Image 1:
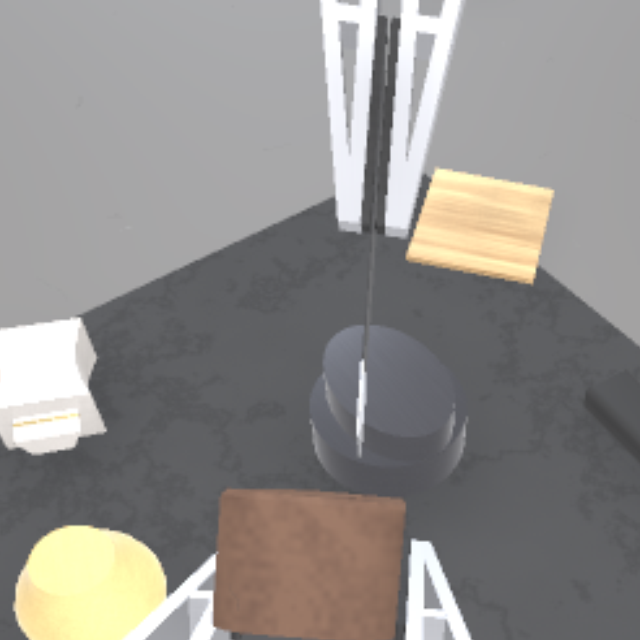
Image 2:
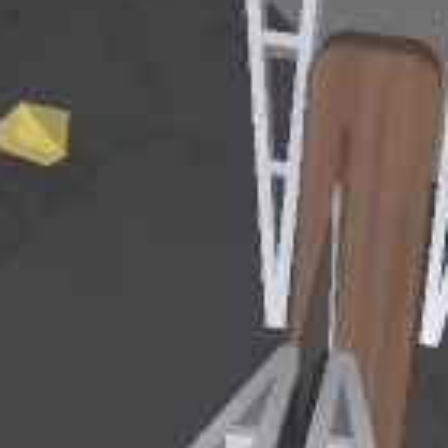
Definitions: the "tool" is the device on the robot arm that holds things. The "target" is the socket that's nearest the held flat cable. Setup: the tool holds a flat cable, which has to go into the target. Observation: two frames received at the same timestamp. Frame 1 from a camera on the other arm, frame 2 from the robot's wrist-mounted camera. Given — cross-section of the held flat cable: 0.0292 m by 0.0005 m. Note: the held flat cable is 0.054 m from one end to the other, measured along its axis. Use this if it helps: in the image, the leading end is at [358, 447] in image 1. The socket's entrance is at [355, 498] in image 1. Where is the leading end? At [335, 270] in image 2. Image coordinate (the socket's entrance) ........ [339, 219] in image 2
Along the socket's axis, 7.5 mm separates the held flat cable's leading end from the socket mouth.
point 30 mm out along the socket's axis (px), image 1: [373, 283]
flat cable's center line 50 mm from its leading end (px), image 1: [382, 108]
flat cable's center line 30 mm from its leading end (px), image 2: [317, 357]
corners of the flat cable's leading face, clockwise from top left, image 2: [337, 188], [340, 189], [333, 346], [330, 346]
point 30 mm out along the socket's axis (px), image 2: [320, 282]
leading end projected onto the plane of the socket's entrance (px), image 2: [339, 255]
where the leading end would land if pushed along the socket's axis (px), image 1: [354, 497]

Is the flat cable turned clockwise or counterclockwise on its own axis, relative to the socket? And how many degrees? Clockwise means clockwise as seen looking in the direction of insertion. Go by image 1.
counterclockwise, 2.0 degrees

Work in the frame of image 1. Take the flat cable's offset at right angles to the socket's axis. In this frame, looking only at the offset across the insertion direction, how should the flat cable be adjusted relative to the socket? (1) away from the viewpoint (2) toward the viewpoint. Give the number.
2

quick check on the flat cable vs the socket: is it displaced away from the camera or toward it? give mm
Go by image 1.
away from the camera, 6.3 mm

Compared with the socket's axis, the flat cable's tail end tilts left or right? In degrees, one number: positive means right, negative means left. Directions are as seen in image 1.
-0.6

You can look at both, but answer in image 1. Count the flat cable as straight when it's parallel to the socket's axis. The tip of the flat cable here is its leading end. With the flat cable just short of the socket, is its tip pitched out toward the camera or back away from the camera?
Out toward the camera

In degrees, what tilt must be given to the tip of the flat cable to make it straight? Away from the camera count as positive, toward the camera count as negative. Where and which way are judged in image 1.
+3.7°
